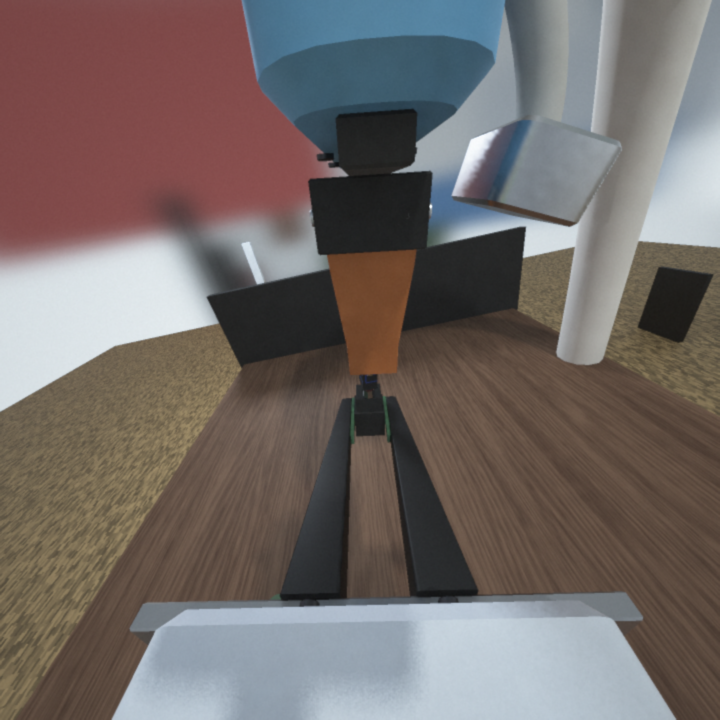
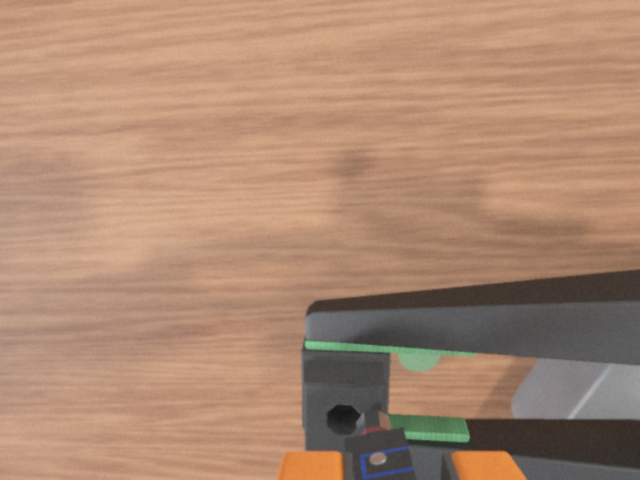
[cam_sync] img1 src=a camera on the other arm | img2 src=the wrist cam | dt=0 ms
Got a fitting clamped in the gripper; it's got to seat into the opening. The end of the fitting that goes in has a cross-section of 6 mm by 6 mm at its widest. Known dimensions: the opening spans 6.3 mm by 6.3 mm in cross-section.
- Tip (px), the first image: (368, 395)
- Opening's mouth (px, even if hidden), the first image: (368, 390)
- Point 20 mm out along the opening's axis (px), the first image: (366, 361)
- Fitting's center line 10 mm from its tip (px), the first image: (368, 381)
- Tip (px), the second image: (373, 424)
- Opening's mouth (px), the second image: (343, 420)
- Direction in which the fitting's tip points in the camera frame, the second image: [0.00, -0.26, 0.97]
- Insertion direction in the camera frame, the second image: [0.08, -0.26, 0.96]
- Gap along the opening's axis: 1.0 mm
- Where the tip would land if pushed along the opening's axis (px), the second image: (373, 420)
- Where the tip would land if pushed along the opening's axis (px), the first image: (368, 396)
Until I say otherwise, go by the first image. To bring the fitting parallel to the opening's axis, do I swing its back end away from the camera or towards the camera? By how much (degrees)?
4.3 deg away
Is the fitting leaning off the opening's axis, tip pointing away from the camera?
Yes
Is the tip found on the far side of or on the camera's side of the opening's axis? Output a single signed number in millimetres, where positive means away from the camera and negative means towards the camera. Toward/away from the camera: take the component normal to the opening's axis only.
-5.4
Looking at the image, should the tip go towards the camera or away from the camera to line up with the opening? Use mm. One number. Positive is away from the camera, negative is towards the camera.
5.4
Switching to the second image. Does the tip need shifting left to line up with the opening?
Yes
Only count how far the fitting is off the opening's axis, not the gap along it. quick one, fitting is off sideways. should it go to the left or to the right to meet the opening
to the left
